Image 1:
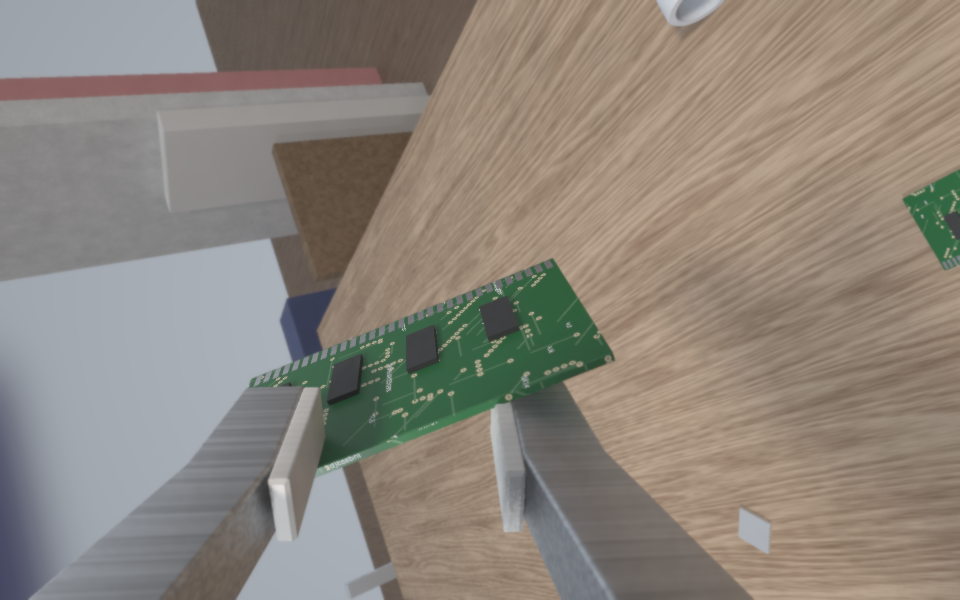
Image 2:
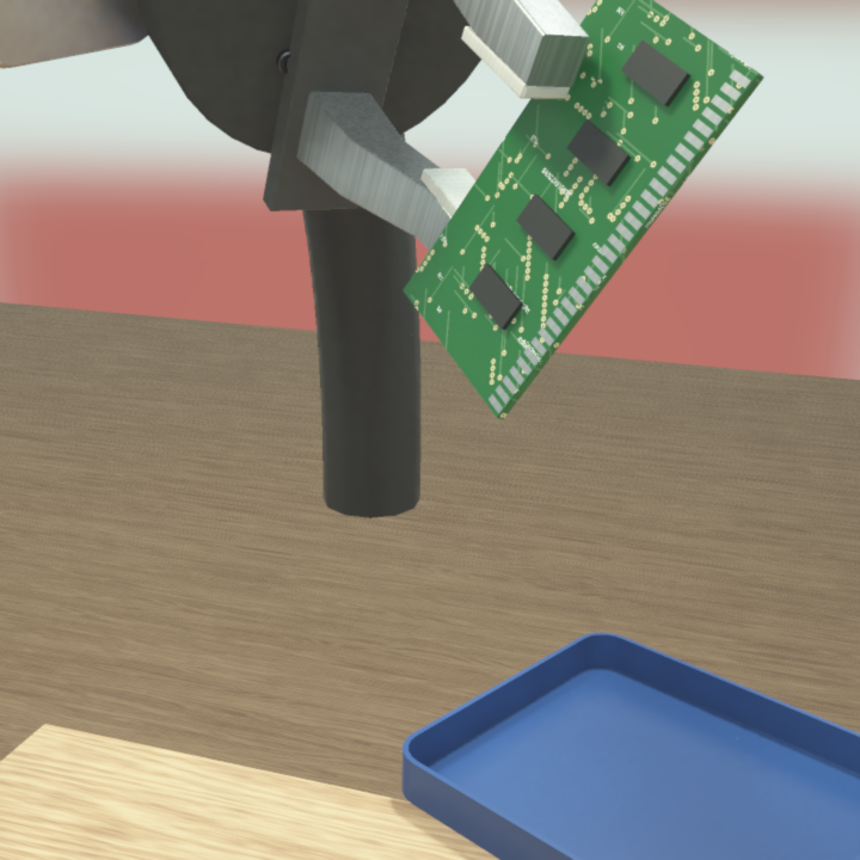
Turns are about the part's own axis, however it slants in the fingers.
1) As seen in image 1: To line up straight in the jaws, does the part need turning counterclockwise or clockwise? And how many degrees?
Clockwise, 22°
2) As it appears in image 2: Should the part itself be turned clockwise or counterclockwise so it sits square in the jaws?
Counterclockwise
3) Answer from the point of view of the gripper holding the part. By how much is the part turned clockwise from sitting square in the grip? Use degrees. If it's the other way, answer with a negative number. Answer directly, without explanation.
-22
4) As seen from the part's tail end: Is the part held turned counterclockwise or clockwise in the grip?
Counterclockwise
